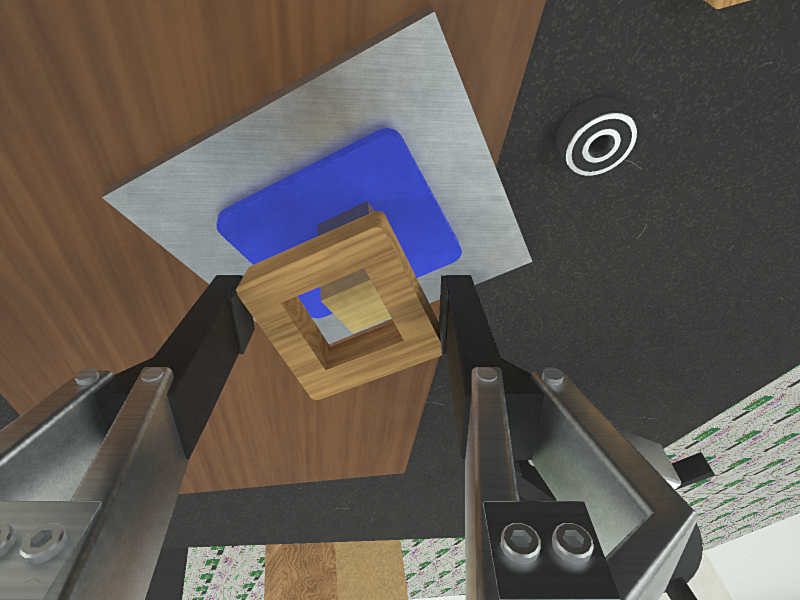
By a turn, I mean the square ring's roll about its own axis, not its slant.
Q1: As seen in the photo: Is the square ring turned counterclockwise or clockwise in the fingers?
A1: Counterclockwise

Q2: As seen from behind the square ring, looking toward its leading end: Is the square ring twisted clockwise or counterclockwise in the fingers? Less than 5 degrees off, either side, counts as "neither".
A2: Counterclockwise

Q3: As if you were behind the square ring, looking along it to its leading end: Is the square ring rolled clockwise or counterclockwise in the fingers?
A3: Counterclockwise
